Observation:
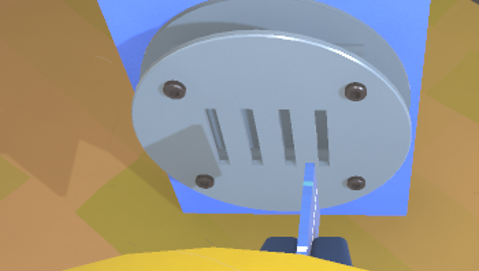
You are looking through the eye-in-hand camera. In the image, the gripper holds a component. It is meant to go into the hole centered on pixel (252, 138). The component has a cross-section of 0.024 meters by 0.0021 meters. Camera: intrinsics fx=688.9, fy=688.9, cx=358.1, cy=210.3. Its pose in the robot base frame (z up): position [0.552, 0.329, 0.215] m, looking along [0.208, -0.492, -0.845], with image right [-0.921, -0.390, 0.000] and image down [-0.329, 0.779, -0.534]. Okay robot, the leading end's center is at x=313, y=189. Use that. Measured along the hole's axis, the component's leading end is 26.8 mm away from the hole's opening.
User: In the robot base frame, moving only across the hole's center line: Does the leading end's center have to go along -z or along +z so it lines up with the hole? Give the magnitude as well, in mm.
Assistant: -z, 15 mm

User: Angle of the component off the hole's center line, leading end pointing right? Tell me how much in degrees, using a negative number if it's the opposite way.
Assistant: +1

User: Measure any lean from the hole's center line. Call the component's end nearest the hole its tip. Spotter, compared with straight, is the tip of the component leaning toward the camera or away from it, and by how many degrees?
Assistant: Toward the camera, 3°

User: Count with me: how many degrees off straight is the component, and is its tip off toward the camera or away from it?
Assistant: 3 degrees, toward the camera.

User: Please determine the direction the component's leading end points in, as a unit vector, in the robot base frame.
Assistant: [0.35, -0.94, 0.05]

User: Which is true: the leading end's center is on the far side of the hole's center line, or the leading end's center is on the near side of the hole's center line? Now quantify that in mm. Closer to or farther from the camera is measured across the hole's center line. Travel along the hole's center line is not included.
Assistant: near side, 17 mm

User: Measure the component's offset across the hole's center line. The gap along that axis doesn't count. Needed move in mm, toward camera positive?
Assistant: -17 mm

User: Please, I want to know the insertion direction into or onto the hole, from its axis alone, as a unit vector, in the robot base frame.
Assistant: [0.38, -0.93, 0.00]
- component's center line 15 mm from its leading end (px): x=308, y=245
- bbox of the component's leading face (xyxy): [305, 162, 320, 214]
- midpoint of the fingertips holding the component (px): x=306, y=260
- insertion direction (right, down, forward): [0.01, -0.85, 0.53]
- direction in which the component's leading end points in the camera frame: [0.05, -0.87, 0.49]
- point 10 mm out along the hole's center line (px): x=248, y=167
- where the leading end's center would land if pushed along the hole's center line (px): x=318, y=104
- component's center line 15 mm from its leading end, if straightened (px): x=310, y=244
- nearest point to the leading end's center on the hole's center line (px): x=242, y=220
